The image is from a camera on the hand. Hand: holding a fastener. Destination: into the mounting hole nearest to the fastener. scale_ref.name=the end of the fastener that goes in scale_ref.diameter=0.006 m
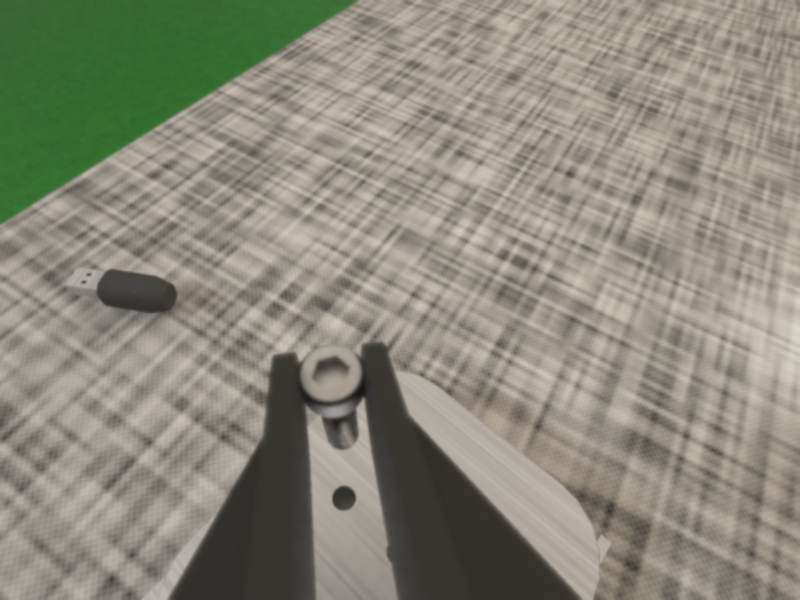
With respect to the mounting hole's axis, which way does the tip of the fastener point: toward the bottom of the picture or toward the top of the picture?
Up
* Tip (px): [343, 434]
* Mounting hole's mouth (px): [344, 497]
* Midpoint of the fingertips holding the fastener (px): [332, 377]
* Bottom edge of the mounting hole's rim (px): [343, 510]
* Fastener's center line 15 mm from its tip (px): [337, 405]
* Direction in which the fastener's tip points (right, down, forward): [-0.04, 0.54, 0.84]
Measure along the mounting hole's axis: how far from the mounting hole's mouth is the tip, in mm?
Can't tell exactly when looking along the axis: probably 37 to 51 mm. A side view would settle it.
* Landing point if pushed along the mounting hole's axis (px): [348, 497]
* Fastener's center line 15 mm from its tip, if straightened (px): [340, 400]
